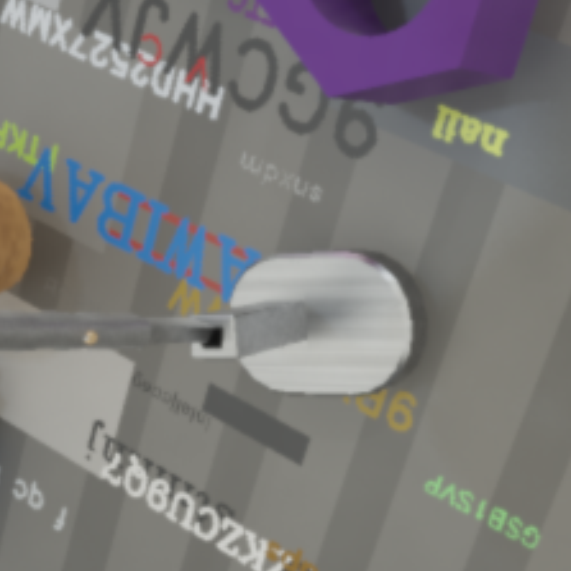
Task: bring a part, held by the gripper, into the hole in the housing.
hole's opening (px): (211, 337)
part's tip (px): (200, 330)
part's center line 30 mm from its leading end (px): (55, 330)
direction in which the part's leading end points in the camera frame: [0.33, 0.00, 0.94]
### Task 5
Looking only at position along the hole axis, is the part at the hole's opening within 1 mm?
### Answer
yes
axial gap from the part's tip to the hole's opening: 0 mm
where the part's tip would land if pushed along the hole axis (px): (201, 330)
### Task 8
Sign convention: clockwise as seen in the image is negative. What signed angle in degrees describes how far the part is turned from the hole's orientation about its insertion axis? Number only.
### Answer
-16.5
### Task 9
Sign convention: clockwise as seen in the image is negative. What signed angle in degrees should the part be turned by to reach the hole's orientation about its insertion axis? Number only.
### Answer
16.5
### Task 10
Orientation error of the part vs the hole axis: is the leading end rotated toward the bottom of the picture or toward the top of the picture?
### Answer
down
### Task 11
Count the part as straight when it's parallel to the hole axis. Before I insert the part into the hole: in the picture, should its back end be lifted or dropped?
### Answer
Dropped
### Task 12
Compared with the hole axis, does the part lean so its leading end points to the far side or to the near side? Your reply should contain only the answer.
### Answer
far side
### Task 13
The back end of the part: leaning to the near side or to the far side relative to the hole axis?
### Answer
near side
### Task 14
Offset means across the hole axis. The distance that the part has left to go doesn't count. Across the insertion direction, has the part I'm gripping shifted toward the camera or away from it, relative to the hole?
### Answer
It has shifted away from the camera.
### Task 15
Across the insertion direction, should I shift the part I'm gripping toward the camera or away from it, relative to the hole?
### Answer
I should shift it toward the camera.
